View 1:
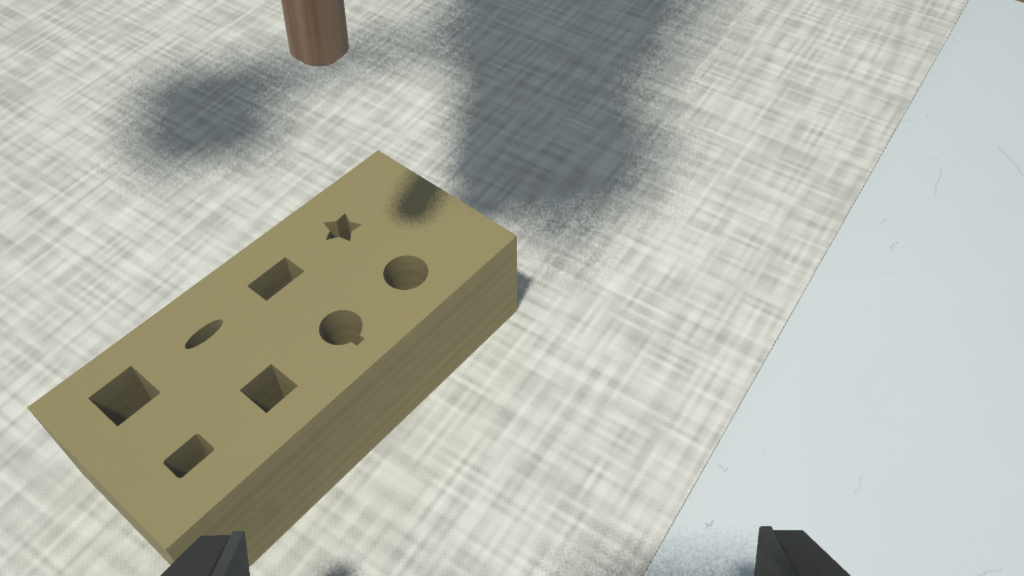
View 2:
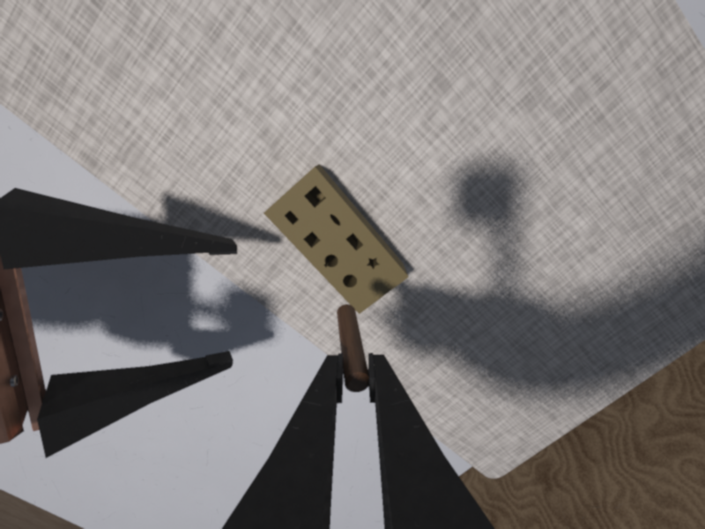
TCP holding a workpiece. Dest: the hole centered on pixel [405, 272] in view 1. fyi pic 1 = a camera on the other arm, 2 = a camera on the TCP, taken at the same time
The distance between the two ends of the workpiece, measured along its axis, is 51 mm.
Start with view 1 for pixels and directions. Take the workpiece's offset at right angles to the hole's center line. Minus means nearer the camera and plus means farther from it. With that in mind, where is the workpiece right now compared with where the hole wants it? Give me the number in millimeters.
-1.0 mm

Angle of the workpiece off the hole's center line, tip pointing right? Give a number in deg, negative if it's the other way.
-3

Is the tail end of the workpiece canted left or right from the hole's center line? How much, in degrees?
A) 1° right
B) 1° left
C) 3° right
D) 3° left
C

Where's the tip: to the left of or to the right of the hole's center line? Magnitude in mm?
8.3 mm left

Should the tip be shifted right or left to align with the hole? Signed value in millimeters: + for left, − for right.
-8.3
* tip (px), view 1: (320,55)
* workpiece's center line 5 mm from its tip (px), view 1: (316,26)
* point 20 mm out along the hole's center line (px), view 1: (395,206)
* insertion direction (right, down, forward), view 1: [0.01, 0.63, 0.78]
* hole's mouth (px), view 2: (350,281)
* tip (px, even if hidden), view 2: (345,311)
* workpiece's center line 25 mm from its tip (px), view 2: (350,341)
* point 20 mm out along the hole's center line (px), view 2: (349,293)
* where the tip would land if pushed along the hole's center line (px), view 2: (347,269)
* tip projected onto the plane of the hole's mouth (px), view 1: (367,282)

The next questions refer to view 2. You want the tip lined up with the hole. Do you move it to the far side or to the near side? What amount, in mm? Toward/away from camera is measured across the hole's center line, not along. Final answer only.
8.1 mm to the far side

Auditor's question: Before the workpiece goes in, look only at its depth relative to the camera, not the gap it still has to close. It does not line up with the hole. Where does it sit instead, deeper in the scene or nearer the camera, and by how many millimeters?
Nearer the camera, 8.1 mm

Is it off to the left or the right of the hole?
left

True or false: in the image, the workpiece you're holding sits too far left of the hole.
True

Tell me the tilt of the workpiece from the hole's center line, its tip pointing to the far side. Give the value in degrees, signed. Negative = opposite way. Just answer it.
-3

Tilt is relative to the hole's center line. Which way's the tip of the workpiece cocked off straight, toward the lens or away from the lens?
Toward
